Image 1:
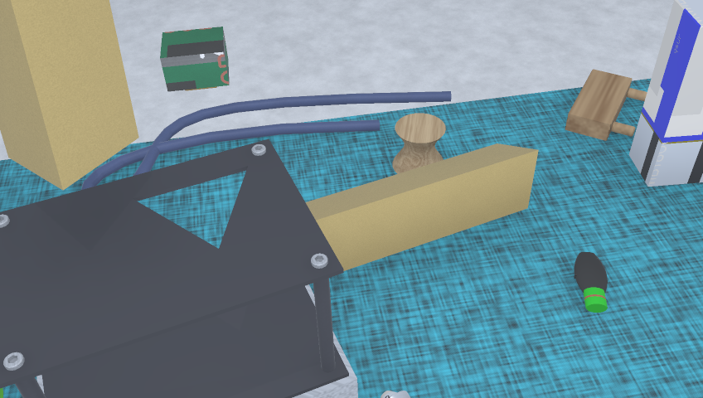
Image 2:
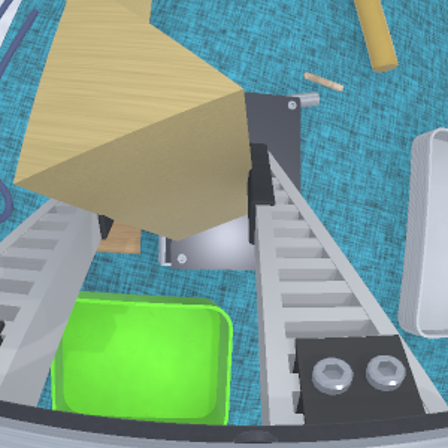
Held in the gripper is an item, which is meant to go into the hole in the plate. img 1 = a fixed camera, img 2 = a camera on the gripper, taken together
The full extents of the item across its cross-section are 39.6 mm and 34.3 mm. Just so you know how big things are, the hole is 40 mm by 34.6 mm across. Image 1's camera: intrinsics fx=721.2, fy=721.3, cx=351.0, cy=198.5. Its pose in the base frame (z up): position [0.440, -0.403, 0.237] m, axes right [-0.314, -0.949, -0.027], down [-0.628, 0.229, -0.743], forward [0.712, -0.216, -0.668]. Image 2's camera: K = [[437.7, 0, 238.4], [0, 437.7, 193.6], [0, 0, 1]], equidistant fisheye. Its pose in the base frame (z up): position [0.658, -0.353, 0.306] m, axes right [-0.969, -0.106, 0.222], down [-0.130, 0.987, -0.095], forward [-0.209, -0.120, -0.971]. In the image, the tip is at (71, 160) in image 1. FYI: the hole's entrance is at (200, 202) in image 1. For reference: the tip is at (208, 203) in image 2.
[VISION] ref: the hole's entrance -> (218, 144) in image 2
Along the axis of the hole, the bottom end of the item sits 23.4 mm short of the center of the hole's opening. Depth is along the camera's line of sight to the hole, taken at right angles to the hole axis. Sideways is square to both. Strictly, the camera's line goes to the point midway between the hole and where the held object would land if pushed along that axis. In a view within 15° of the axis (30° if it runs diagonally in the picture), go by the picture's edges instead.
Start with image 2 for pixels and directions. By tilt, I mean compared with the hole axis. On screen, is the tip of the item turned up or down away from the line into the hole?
down
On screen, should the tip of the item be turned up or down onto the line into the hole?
up
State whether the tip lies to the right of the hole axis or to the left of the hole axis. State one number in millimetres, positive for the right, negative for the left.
-9.0
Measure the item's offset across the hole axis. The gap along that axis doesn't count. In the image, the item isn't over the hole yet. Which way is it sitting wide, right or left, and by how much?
Left, 9.0 mm
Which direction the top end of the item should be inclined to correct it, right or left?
It should be inclined to the right.
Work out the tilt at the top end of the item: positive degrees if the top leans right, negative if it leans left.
-16°
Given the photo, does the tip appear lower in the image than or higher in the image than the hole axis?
Lower
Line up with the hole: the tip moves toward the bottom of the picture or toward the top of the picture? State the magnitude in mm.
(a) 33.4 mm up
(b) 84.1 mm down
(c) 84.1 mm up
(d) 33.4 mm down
a
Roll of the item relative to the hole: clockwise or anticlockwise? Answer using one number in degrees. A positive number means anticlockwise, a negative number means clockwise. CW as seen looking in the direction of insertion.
-8
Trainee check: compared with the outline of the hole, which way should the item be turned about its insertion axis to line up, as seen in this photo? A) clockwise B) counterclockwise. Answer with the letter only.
B
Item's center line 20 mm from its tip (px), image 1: (54, 96)
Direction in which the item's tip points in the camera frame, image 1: [0.07, 0.90, 0.43]
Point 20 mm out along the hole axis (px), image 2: (226, 136)
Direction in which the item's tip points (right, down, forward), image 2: [0.05, 0.17, 0.98]
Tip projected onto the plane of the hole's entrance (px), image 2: (201, 206)
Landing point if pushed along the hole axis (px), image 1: (92, 216)
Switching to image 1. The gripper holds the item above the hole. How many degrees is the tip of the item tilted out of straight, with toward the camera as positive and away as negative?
+16°
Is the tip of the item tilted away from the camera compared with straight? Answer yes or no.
no
